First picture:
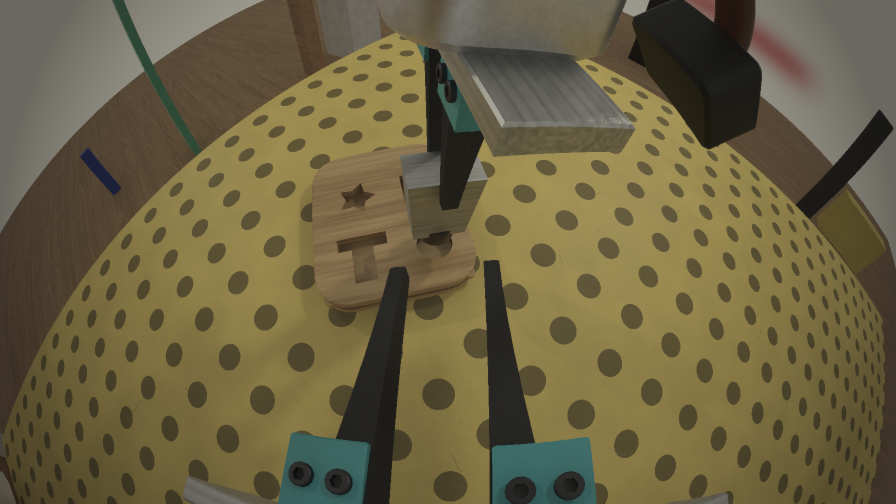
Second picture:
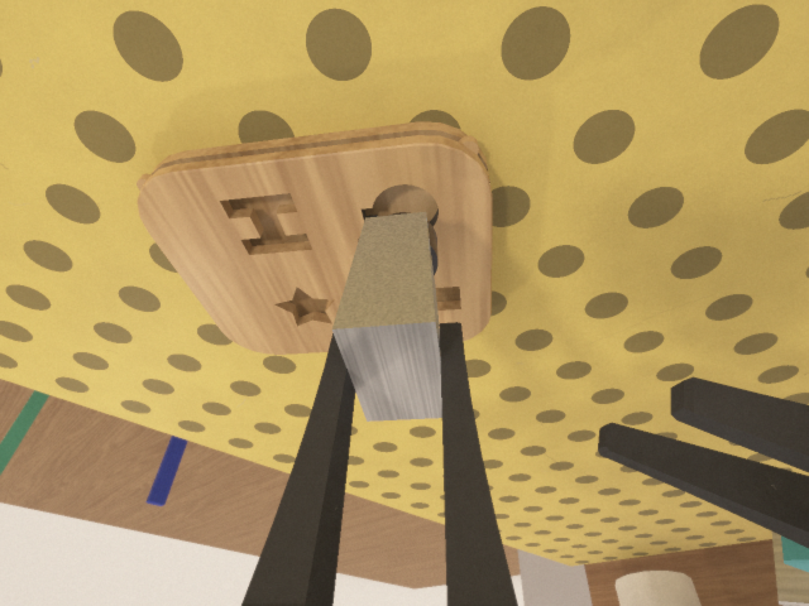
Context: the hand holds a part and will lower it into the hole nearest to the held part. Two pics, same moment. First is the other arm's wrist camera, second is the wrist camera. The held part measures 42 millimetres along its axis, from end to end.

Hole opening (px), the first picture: (434, 243)
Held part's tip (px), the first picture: (434, 231)
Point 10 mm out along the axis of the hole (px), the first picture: (434, 232)
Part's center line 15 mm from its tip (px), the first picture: (437, 211)
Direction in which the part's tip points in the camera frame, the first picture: [-0.10, 0.49, 0.86]
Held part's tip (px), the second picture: (403, 239)
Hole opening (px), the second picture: (405, 213)
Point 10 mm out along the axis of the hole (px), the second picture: (404, 237)
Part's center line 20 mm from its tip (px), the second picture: (400, 294)
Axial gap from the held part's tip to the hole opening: 10.9 mm
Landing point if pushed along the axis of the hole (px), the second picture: (405, 212)
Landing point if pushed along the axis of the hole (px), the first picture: (434, 243)
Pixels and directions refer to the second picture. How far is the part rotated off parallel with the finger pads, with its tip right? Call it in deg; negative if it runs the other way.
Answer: 0
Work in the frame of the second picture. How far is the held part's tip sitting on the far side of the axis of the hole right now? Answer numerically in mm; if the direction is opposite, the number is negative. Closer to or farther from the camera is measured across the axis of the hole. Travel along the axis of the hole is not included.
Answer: -0.3
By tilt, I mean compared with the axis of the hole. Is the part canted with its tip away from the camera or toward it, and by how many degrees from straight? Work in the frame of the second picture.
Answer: Tip away from the camera, 4°
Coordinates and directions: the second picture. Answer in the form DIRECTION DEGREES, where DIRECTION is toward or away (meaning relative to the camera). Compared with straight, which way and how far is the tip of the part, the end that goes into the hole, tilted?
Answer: away 4
